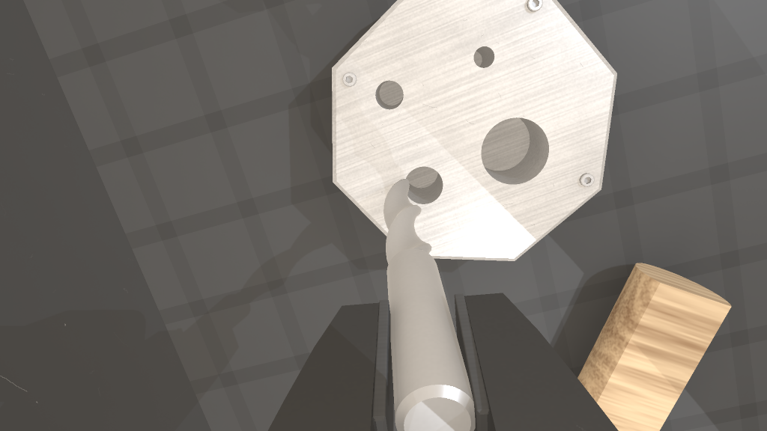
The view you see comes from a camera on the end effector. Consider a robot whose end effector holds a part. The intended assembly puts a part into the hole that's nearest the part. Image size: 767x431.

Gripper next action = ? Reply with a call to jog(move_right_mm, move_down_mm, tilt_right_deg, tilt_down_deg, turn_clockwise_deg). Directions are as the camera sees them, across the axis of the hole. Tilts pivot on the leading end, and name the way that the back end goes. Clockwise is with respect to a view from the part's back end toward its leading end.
jog(9.2, -2.2, -3, -4, 0)
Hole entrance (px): (423, 185)
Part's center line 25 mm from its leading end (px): (403, 215)
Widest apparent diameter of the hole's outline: 39 px
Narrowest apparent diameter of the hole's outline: 37 px
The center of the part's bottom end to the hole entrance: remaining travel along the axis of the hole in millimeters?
Can't tell exactly when looking along the axis: probably 0 to 10 mm. A side view would settle it.
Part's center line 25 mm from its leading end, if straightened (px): (398, 210)
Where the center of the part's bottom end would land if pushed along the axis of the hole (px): (399, 190)
